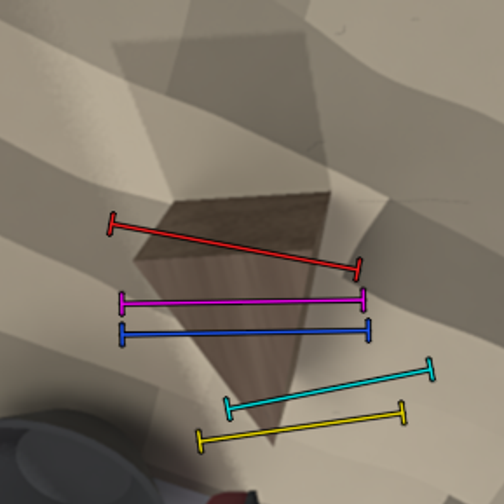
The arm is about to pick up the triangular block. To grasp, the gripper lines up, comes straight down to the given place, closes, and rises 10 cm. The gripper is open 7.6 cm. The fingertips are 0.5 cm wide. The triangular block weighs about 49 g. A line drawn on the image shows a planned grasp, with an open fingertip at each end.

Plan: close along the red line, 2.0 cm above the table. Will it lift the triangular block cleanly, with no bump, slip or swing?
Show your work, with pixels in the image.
Open fingertips: (111, 223) and (357, 269)
Way in: clear.
The fingers overlap it by 2.4 cm from their tips.
Width at the pads: 4.8 cm
Once gripped, the pads press on it head-on.
Weight: about 49 g
Center of mass: (255, 291), 1.7 cm horizontally from the middle of where it's gripped
The pads can hold that.
Answer: Yes.
